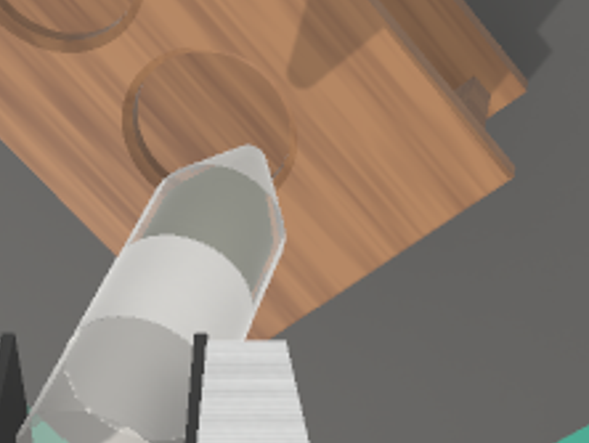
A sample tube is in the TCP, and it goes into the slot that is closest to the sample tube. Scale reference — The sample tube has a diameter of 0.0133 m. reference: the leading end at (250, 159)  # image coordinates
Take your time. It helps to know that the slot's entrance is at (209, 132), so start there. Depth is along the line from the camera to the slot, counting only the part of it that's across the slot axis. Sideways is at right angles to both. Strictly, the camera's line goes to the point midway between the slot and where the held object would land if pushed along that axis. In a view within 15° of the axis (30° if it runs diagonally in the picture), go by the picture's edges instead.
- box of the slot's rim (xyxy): [131, 55, 288, 204]
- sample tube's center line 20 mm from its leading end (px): (193, 273)
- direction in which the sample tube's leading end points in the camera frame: [0.23, -0.66, 0.71]
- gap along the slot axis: 5.2 mm
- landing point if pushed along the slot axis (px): (260, 136)
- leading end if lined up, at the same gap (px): (197, 154)
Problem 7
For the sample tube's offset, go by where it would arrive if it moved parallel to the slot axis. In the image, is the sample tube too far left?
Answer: No
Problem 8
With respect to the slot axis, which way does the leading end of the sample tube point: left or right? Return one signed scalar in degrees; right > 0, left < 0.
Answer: +1
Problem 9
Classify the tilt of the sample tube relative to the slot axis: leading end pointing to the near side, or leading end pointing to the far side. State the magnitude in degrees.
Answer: 6 deg to the near side
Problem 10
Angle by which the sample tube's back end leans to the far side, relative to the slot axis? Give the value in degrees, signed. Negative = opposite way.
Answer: +6
